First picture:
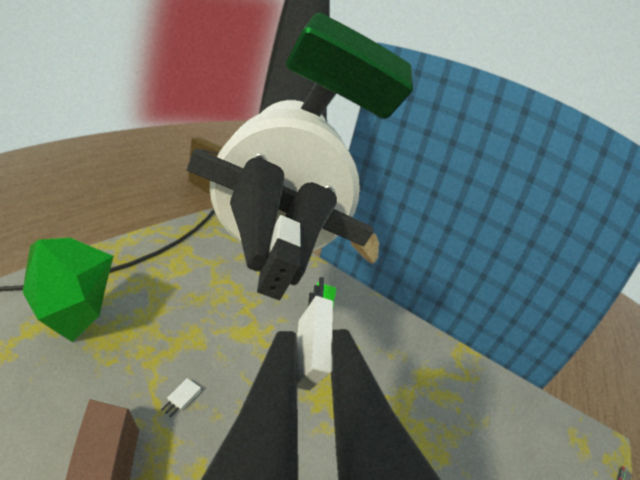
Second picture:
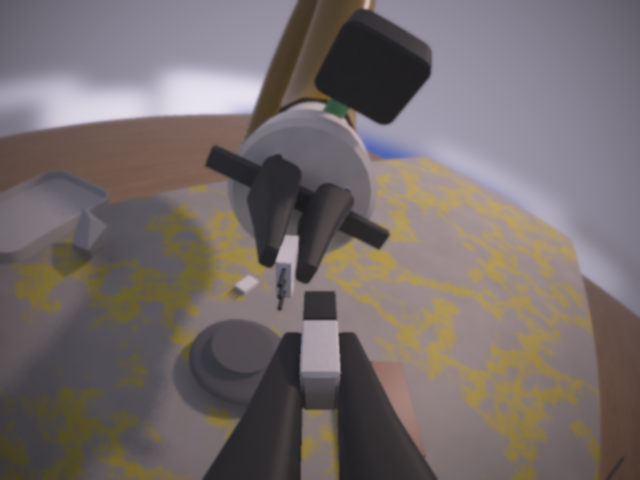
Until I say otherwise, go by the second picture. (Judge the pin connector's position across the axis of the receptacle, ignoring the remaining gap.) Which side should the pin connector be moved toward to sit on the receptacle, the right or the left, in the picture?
right

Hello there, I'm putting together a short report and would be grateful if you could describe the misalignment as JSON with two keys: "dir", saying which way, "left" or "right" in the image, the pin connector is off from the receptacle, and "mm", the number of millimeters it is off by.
{"dir": "left", "mm": 10.6}

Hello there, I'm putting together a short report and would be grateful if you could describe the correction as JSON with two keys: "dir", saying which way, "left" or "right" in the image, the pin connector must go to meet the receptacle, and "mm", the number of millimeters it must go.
{"dir": "right", "mm": 10.6}

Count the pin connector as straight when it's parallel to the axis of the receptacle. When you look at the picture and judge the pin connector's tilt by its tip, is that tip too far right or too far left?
The tip is too far left.

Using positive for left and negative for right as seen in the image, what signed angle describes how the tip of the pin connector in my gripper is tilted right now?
2°

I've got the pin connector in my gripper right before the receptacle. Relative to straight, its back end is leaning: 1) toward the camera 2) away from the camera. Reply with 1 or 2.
2

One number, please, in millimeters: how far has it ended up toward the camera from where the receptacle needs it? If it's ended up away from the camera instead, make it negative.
+2.6 mm
